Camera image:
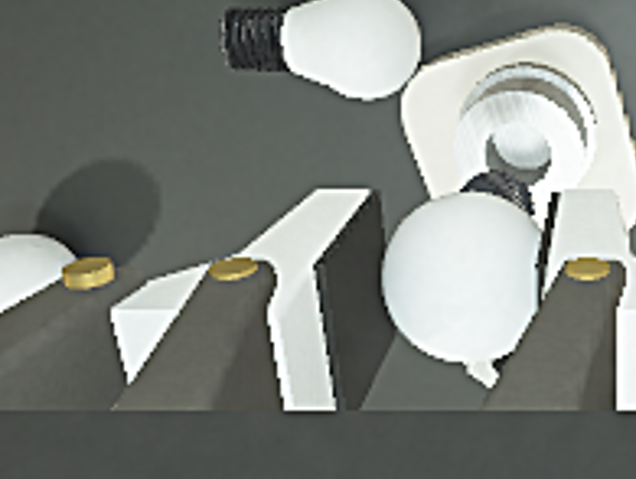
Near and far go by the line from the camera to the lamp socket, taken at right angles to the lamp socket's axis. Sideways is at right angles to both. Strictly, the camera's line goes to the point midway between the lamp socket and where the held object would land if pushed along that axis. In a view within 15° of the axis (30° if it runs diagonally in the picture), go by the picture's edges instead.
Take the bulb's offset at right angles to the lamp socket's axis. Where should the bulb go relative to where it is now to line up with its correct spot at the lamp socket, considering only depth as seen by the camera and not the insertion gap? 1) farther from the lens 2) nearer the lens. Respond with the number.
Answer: 1
